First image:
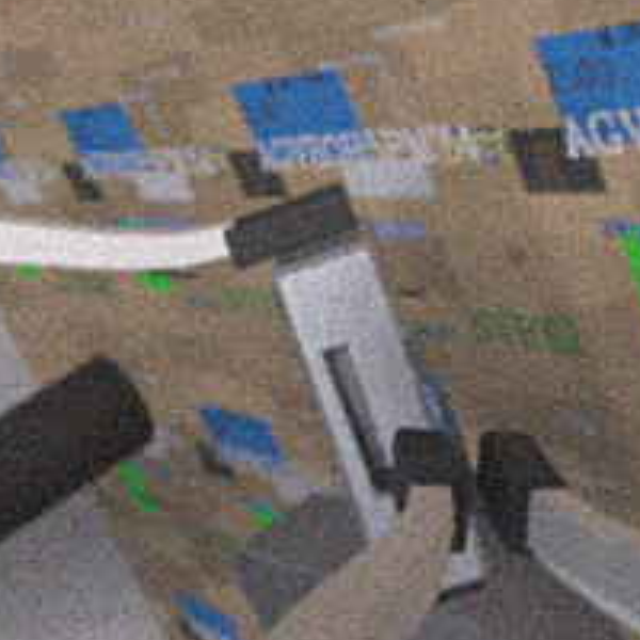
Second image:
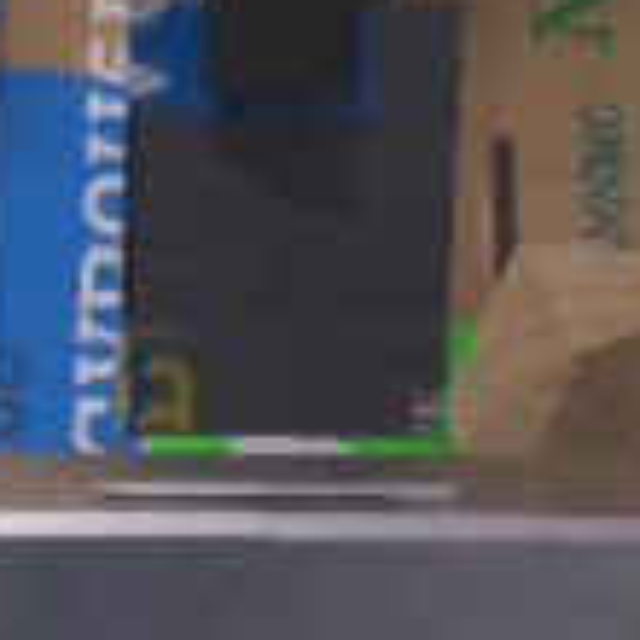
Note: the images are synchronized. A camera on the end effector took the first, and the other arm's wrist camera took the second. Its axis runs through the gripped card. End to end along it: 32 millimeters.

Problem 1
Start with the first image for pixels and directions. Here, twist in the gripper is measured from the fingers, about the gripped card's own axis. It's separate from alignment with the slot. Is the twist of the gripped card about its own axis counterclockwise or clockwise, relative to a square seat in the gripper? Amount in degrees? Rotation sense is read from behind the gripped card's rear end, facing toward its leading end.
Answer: counterclockwise, 21°
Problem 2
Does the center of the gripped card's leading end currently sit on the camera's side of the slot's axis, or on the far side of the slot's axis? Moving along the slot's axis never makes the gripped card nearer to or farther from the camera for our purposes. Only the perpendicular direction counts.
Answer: camera's side
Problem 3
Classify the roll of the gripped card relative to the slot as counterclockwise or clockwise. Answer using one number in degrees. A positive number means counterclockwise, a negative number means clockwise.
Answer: -1
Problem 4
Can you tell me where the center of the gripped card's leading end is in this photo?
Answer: (430,411)
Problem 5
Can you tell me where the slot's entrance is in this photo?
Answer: (360,422)
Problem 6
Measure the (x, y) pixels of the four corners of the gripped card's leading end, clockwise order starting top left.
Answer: (399,342), (413,337), (459,479), (446,484)
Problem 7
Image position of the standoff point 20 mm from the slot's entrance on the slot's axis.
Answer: (363,466)
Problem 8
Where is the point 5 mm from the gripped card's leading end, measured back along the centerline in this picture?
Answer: (435,420)
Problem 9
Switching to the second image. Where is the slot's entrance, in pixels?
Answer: (284,493)
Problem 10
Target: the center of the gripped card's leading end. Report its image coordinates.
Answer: (278,435)
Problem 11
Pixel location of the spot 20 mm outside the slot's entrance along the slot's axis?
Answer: (301,212)
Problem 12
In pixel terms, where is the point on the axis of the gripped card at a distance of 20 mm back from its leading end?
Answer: (288,165)
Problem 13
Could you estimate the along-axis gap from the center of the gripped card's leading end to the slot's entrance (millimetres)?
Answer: 1.1 mm
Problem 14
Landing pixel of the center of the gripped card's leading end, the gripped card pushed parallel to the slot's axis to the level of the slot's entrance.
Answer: (277,450)
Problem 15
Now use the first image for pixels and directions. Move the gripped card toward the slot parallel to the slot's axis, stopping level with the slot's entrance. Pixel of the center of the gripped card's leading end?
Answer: (429,409)
